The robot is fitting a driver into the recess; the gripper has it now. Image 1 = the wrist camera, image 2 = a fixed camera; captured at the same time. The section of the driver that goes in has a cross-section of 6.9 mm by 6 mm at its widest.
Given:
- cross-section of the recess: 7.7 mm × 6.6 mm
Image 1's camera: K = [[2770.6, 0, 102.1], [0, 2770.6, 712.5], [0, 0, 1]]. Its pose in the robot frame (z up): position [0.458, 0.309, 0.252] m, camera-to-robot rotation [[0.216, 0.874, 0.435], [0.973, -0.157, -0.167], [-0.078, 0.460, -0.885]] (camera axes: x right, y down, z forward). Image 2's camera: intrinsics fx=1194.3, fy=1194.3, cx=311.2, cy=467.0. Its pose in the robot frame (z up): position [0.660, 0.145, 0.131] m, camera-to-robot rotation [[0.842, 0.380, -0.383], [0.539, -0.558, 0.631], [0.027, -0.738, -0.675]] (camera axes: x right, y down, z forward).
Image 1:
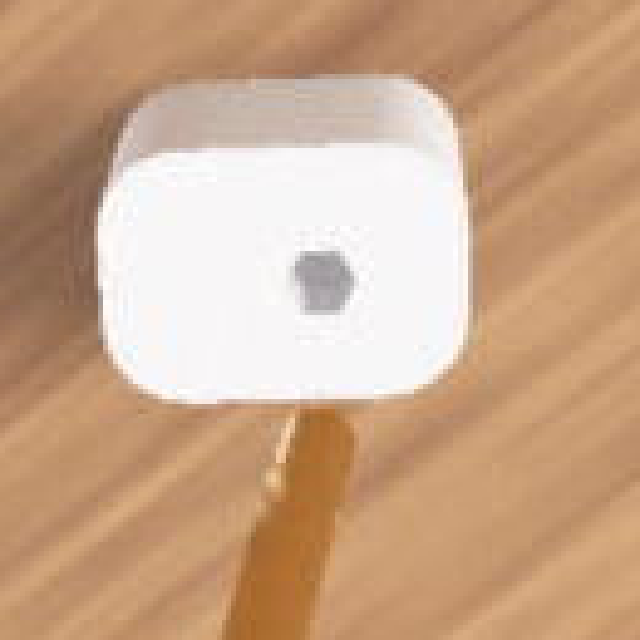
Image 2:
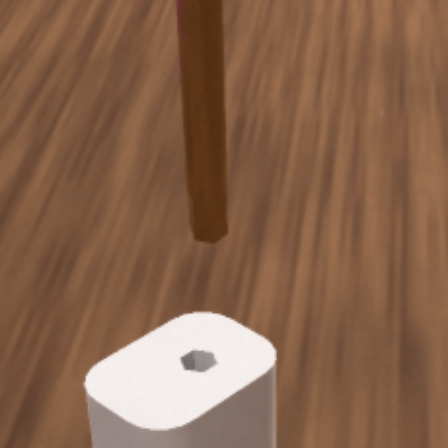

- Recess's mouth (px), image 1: [320, 282]
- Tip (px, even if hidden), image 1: [320, 435]
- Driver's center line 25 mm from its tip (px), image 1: [279, 583]
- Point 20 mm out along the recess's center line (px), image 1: [318, 352]
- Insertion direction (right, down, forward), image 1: [0.08, -0.46, 0.88]
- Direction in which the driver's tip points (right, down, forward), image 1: [0.20, -0.57, 0.80]
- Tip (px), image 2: [208, 232]
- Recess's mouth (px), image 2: [198, 360]
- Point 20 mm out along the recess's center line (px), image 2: [194, 273]
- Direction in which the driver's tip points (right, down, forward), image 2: [-0.04, 0.60, 0.80]
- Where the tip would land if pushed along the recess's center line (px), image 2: [213, 369]
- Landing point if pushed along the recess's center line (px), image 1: [322, 321]
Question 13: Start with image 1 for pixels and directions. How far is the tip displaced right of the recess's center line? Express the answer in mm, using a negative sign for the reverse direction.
0.3
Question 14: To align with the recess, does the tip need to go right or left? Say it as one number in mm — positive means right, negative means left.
-0.3
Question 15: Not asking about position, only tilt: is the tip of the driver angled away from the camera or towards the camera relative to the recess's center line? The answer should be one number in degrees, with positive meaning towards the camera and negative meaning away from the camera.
8
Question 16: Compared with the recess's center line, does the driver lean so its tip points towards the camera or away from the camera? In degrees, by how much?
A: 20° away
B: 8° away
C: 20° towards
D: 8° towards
D
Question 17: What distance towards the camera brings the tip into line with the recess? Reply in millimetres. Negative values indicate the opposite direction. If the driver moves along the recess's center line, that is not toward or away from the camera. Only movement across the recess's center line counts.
4.0
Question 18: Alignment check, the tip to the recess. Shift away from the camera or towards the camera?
Towards
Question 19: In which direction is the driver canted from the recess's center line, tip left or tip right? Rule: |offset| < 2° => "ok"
Right
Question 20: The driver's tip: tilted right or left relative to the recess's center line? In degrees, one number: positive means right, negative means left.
7
